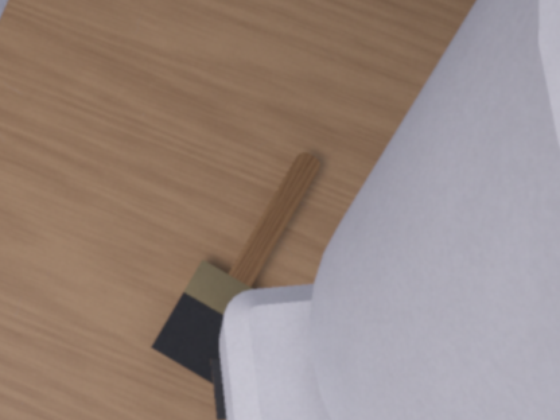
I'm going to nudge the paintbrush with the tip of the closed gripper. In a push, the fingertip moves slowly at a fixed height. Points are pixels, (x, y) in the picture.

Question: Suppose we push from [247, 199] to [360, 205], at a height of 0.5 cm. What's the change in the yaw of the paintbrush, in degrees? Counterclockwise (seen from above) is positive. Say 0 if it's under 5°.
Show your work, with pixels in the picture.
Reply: In the picture, it goes mostly right.
The center of mass is at [234, 287].
The push's line passes above the center of mass.
Pushing right, above the center of mass, turns it clockwise.
Answer: -28
